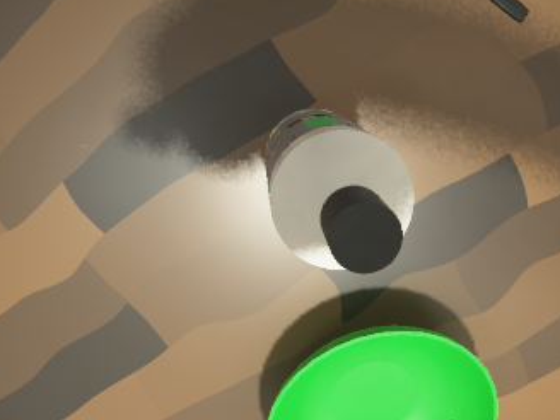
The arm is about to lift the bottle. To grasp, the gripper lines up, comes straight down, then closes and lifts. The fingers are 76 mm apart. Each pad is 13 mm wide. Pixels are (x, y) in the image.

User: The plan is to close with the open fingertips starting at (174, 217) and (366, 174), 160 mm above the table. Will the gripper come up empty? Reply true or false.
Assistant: true
